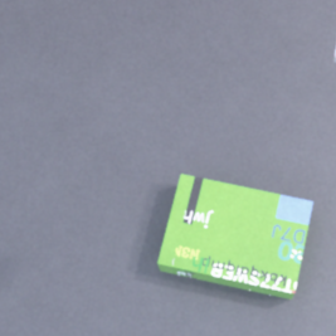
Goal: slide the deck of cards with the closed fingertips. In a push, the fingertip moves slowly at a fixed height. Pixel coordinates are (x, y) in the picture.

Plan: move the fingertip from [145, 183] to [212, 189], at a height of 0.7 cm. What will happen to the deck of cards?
It slides, and turns clockwise by about 15° (seen from above).
